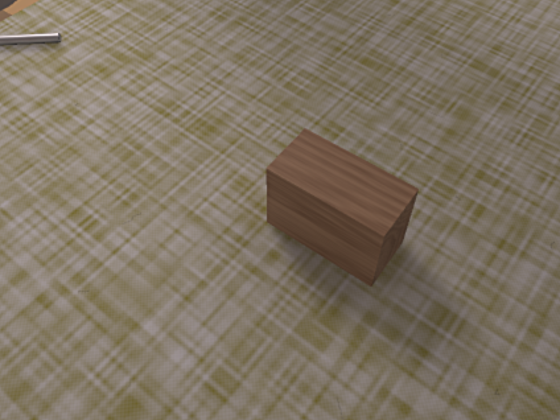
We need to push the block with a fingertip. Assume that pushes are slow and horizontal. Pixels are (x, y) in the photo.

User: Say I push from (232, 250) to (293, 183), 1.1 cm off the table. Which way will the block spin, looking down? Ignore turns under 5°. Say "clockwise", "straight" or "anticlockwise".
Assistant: clockwise
